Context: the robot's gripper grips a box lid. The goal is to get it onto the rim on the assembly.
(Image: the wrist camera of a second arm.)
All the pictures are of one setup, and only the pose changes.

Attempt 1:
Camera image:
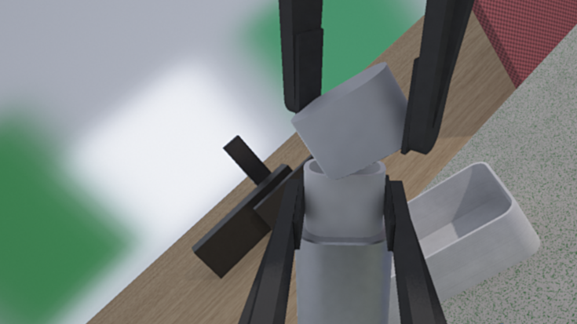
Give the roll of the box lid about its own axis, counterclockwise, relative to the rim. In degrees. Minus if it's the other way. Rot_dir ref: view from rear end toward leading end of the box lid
-7
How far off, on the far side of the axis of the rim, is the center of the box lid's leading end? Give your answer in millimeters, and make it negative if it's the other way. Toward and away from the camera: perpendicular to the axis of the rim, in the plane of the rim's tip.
-11.6
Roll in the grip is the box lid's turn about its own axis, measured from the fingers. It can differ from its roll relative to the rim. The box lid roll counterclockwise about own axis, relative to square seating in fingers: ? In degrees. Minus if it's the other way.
+32
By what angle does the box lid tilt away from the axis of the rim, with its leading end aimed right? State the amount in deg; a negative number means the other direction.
+32
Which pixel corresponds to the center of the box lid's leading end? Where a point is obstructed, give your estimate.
(372, 150)

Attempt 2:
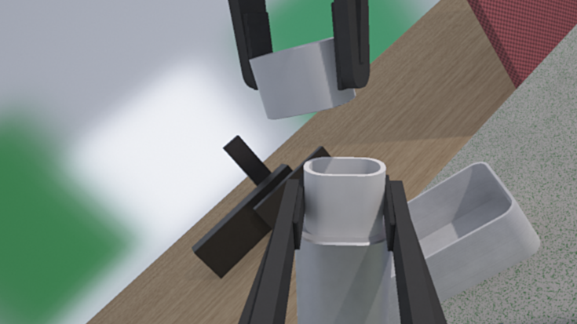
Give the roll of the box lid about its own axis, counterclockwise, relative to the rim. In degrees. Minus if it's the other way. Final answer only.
-15
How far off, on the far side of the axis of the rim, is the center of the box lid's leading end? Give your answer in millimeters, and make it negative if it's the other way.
+12.3
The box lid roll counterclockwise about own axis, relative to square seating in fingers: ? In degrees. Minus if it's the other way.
+14
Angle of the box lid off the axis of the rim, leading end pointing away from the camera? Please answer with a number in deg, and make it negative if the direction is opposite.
-3
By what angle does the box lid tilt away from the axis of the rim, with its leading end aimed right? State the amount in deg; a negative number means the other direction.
+14
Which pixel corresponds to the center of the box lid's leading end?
(311, 107)
